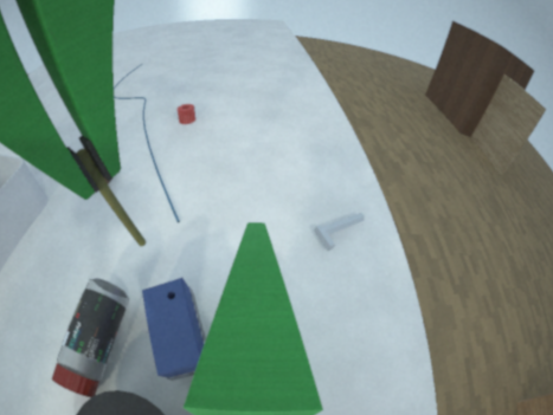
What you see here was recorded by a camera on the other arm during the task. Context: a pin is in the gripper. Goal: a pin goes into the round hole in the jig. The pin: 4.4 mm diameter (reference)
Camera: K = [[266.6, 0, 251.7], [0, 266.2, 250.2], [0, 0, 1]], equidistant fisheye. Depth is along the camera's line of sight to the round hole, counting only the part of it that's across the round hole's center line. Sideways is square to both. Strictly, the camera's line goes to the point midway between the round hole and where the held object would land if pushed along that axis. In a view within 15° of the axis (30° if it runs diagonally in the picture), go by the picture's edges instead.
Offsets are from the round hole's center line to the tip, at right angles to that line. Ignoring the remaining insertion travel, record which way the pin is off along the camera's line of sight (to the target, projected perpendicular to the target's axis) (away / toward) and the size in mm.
Away, 10 mm
